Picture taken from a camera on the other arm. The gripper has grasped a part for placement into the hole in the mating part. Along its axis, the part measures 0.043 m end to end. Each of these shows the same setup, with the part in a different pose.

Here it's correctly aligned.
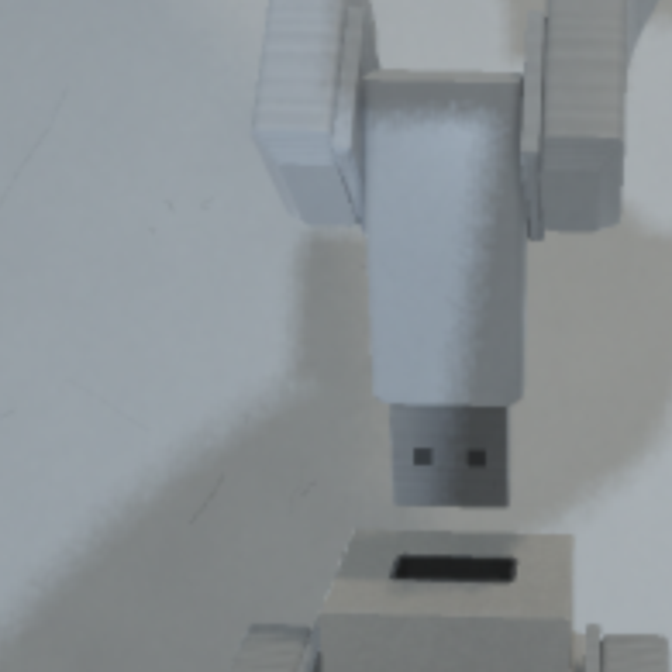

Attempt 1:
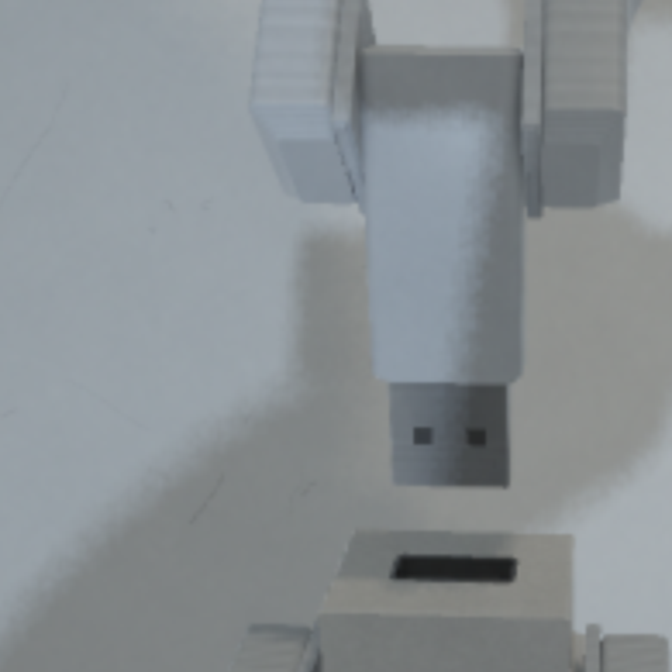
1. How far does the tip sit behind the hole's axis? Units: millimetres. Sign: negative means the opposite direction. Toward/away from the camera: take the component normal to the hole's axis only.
0
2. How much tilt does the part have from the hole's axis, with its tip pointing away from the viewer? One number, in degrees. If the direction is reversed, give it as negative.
0

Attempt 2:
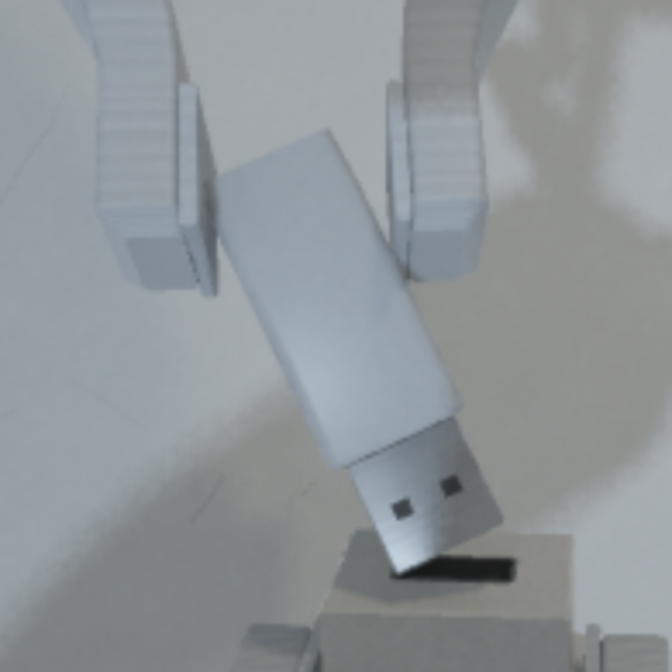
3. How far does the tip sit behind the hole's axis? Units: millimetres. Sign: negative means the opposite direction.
-4
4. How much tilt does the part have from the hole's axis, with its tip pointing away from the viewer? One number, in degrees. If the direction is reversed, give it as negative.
-23

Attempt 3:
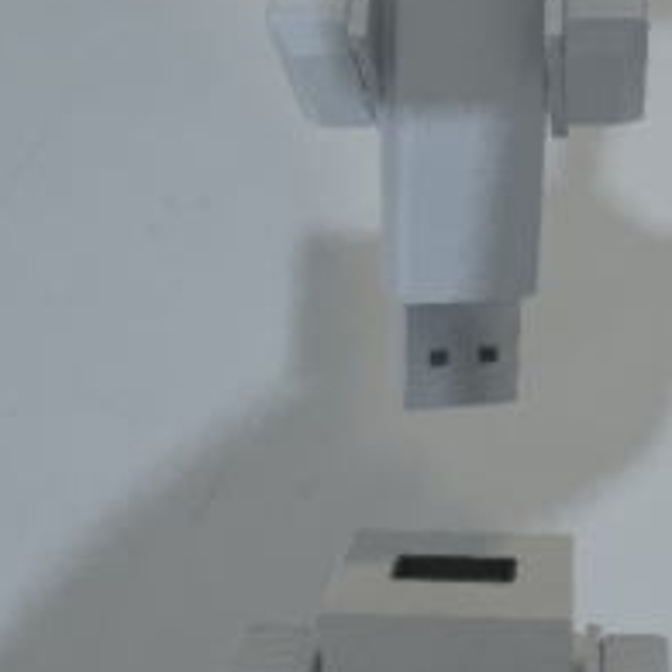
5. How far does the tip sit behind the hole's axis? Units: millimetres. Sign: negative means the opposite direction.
+4
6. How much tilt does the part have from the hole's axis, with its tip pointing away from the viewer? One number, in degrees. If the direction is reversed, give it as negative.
+1

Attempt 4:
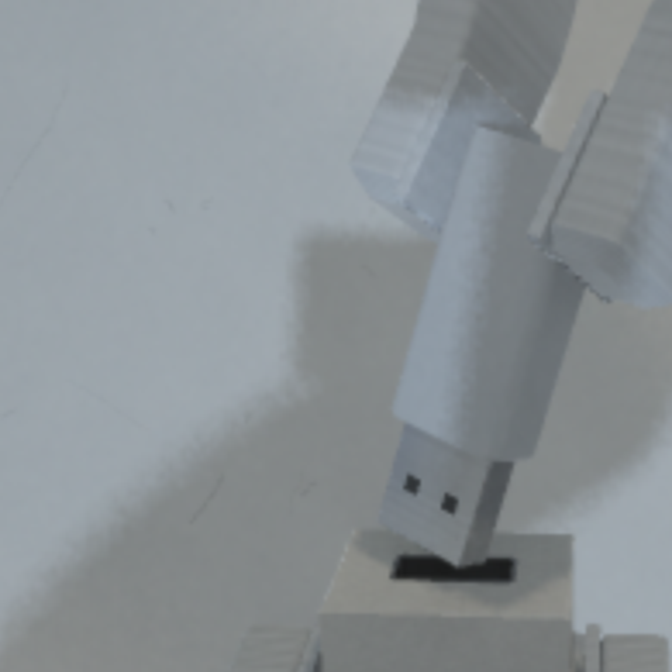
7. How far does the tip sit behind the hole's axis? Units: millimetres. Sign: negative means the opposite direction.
0
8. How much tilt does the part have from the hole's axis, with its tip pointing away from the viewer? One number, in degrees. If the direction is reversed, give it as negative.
-9

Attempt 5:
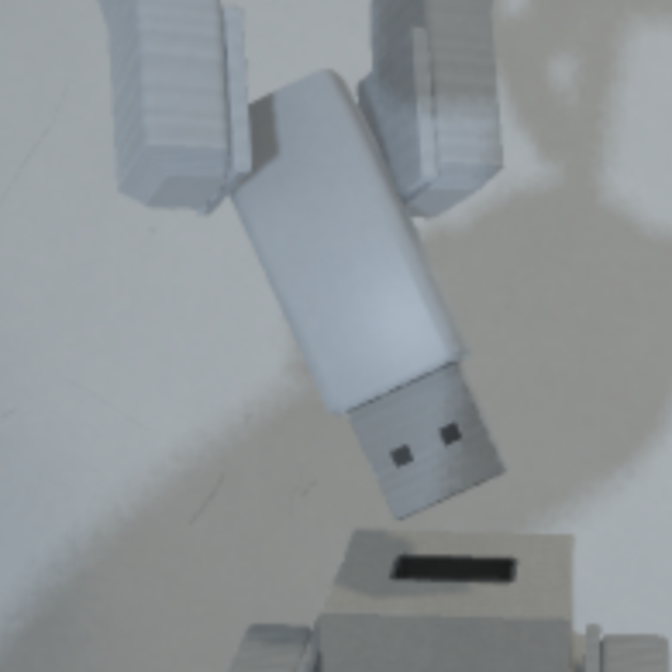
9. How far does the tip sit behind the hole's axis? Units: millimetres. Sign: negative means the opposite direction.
-4
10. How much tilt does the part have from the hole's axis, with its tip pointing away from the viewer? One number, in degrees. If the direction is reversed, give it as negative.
-24

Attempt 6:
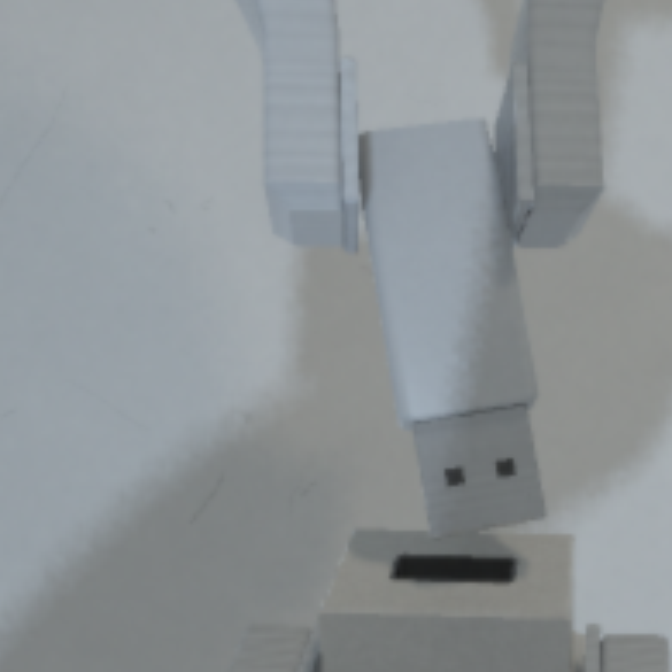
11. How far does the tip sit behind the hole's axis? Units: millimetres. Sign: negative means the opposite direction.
-2
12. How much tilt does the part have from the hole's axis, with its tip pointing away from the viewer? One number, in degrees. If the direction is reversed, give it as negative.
-31

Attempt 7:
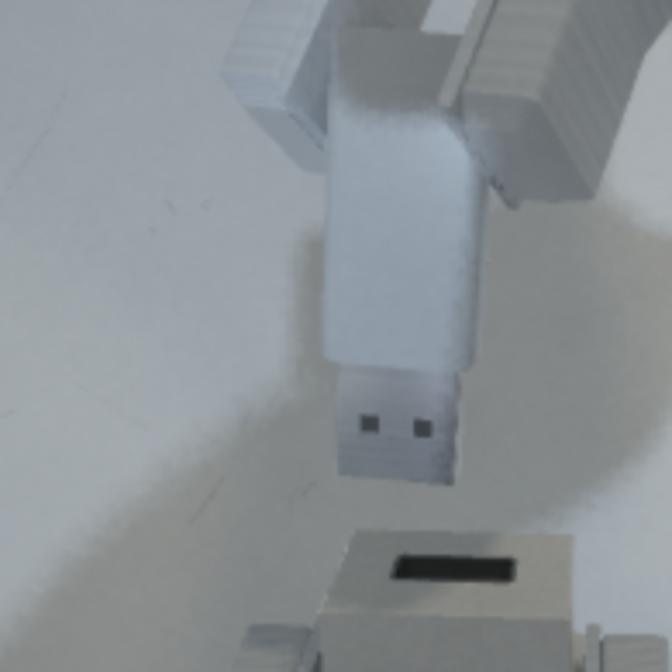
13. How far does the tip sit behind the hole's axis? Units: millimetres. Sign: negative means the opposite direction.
-2
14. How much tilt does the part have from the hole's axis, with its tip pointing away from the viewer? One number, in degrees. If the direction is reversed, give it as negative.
-5
